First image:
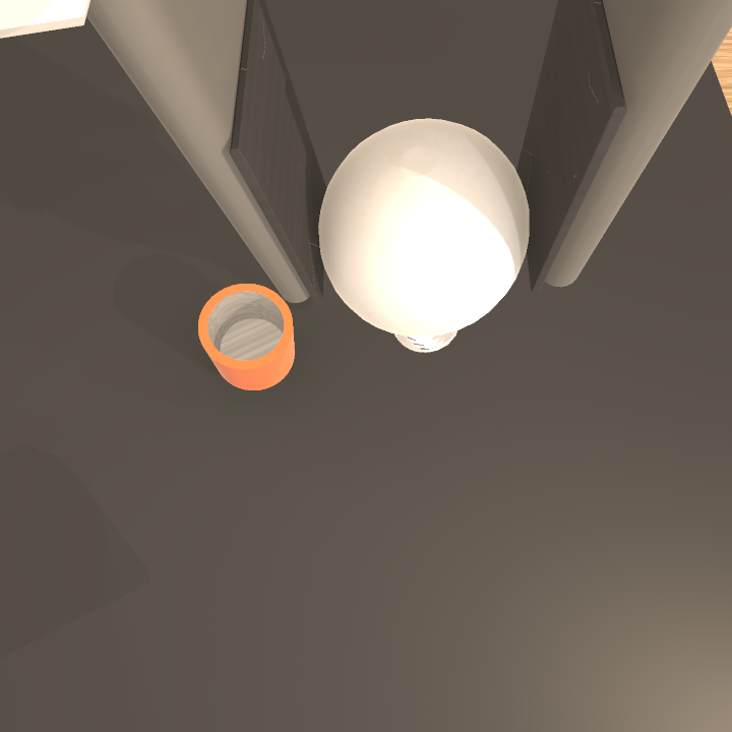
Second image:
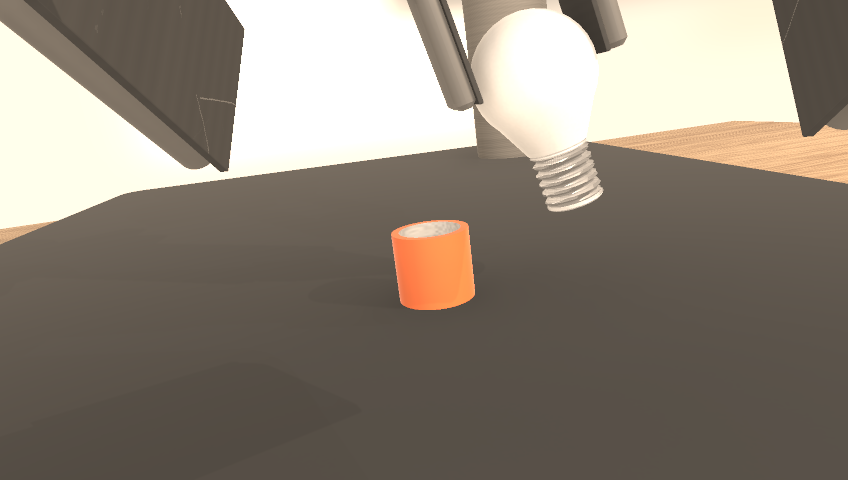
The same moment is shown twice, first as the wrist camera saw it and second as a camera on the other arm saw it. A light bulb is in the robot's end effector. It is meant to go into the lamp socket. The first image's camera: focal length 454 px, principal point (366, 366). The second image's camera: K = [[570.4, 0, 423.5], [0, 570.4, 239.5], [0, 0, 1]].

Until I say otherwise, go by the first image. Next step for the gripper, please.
Tilt the light bulb's upper end 15° right, pivoting on its lower end. Move the light bulb 35.1 mm left and 6.8 mm to the near side. Then push it straight in.
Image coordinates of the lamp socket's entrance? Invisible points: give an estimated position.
(246, 325)
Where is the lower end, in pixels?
(424, 322)
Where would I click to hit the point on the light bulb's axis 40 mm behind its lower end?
(419, 192)
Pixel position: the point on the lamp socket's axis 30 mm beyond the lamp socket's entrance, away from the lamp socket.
(218, 240)
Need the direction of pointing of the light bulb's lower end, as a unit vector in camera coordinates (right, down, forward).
[0.14, 0.30, 0.94]
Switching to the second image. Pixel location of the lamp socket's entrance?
(429, 229)
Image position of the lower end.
(575, 200)
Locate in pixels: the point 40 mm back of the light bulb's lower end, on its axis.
(519, 37)
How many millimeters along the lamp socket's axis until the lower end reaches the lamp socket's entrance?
1.8 mm
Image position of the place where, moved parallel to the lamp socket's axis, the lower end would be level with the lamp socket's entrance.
(575, 208)
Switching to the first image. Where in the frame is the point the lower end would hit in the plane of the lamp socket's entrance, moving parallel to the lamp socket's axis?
(422, 325)
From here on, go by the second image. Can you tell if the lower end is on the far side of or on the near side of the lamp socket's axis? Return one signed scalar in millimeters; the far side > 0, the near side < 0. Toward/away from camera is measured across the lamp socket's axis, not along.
8.4
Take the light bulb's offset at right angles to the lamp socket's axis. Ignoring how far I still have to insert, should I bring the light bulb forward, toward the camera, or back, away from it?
I should bring it forward.
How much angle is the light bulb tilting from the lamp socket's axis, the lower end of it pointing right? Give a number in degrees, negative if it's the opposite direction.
15
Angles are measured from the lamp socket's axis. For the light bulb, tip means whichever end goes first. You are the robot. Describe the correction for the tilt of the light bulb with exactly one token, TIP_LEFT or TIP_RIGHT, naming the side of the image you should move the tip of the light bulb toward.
TIP_LEFT
